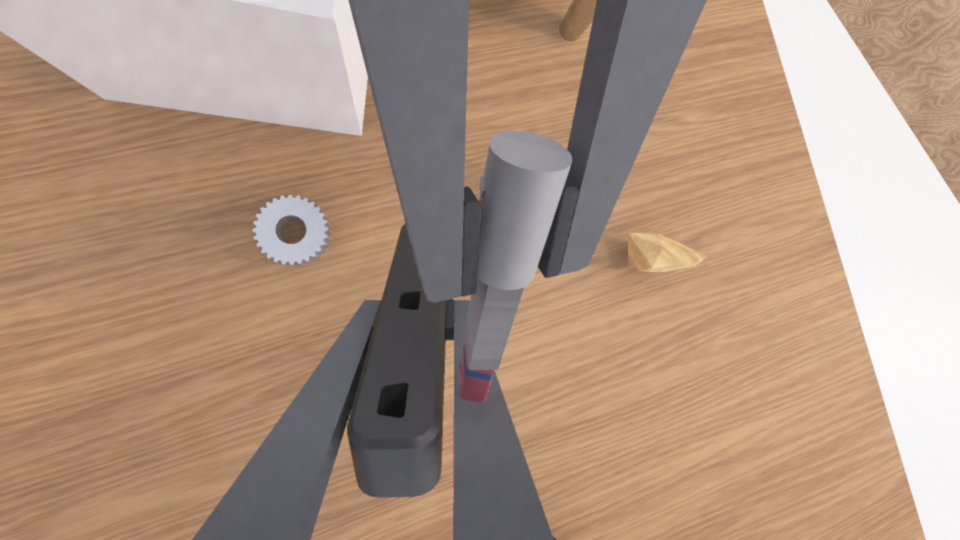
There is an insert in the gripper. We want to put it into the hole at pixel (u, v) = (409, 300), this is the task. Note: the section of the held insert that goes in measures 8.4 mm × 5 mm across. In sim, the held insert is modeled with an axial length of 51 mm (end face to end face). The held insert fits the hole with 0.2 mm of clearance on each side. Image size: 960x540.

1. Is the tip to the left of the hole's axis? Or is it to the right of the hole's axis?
right

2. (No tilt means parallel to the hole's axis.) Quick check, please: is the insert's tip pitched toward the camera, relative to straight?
No

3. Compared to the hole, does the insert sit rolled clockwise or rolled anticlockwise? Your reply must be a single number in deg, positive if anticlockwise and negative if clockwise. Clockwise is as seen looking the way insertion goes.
3

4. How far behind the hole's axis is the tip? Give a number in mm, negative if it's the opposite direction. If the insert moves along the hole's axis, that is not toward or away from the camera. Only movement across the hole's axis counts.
-31.5

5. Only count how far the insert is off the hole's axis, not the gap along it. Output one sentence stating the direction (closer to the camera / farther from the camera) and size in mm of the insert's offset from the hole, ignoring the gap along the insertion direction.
The insert is 31.5 mm closer to the camera.

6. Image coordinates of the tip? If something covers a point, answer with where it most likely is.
(471, 384)

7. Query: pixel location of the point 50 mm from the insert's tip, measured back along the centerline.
(529, 155)

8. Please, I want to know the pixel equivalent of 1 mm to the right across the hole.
3.8

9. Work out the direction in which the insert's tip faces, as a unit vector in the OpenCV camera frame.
[-0.14, 0.75, 0.64]

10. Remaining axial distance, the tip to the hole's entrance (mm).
1.0 mm

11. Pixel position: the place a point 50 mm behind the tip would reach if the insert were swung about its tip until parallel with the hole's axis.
(480, 129)

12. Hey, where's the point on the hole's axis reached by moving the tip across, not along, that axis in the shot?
(409, 297)

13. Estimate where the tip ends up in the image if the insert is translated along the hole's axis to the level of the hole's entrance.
(471, 388)
